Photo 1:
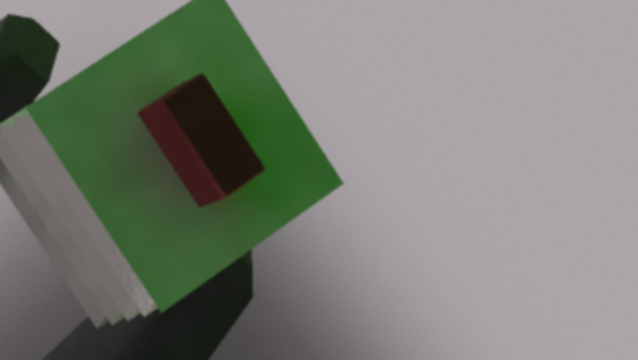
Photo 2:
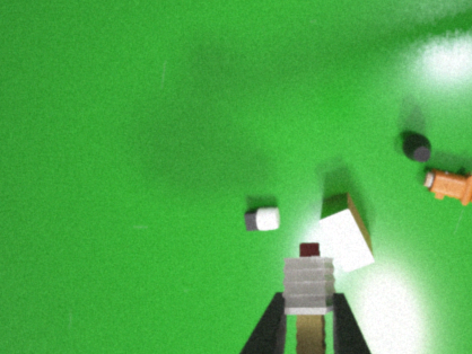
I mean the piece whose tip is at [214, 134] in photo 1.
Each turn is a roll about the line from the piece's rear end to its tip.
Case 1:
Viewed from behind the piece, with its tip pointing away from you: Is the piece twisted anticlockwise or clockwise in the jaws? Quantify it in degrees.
anticlockwise, 15.8 degrees
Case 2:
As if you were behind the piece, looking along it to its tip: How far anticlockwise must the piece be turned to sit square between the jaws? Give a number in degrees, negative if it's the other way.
-15.8
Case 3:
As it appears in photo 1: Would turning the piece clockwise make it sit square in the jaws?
no
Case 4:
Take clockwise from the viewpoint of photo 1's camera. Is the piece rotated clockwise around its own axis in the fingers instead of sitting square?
yes
